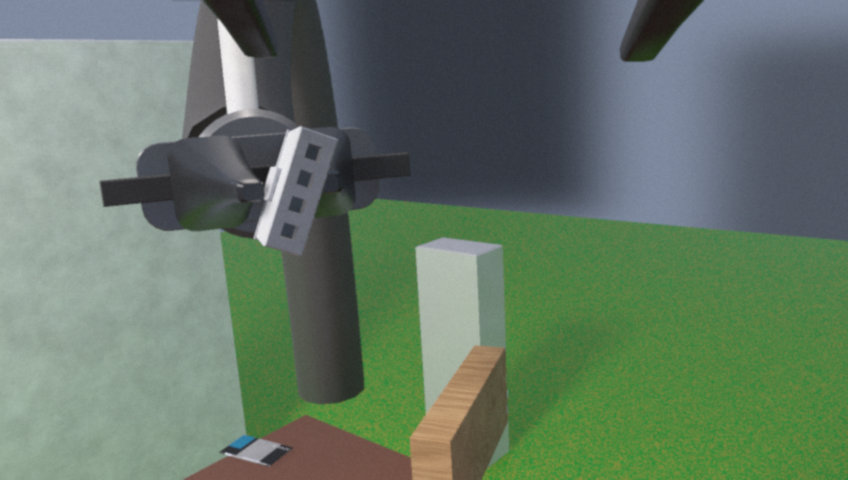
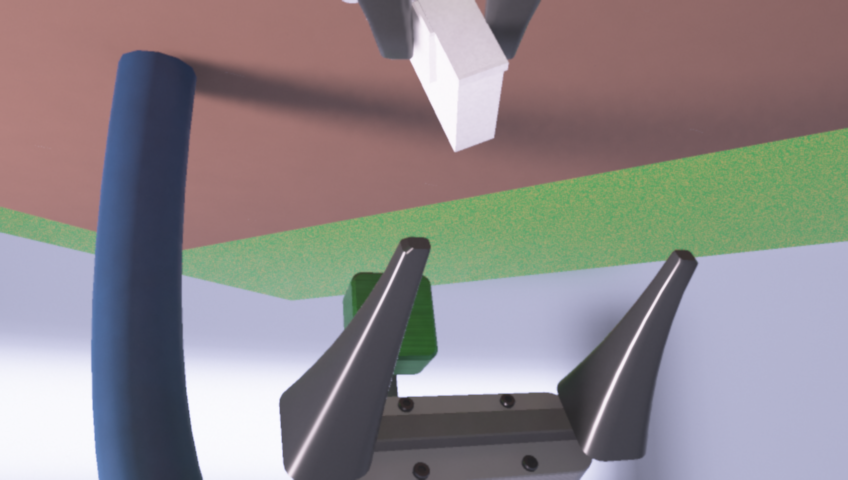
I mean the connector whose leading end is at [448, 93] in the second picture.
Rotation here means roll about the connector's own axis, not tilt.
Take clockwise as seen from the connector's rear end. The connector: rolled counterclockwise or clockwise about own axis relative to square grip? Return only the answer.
Counterclockwise

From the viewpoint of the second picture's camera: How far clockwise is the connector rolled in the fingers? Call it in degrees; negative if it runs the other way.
-24
